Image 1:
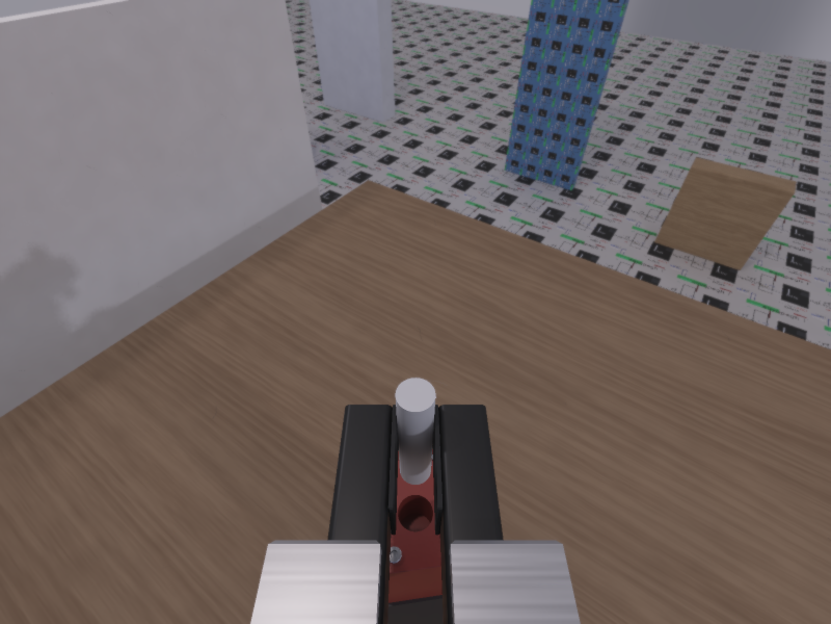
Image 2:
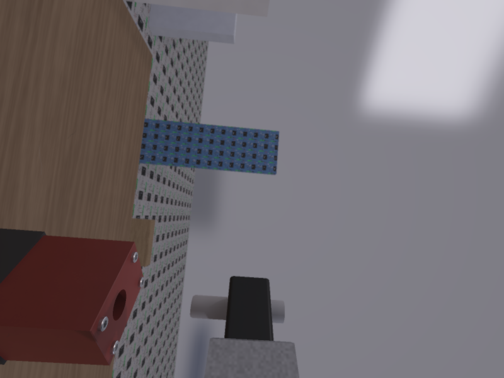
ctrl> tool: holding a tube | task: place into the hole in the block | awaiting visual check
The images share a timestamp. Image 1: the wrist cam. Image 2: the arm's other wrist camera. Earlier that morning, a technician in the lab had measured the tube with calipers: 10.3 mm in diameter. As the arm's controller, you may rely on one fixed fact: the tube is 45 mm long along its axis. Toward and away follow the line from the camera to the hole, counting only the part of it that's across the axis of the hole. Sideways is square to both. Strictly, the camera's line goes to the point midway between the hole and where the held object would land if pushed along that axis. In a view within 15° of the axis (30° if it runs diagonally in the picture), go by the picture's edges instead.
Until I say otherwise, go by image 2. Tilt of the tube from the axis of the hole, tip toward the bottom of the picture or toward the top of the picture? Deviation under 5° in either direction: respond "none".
none

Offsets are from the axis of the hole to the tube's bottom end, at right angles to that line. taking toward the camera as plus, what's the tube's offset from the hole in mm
-0.9 mm

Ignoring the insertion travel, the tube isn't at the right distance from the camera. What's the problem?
It's too far from the camera.
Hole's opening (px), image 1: (415, 512)
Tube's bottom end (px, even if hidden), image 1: (415, 470)
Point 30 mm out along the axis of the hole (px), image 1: (415, 479)
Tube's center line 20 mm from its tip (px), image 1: (415, 441)
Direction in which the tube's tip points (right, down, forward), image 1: [0.00, 0.70, 0.71]
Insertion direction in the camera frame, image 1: [0.00, 0.70, 0.71]
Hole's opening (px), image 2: (119, 304)
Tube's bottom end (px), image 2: (192, 306)
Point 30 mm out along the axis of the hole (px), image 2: (183, 308)
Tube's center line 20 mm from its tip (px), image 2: (233, 308)
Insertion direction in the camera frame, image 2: [-1.00, -0.08, -0.05]
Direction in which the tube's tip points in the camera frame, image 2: [-1.00, -0.08, -0.05]
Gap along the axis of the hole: 33.7 mm
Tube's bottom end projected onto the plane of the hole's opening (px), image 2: (121, 301)
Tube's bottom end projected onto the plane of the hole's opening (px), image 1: (415, 508)
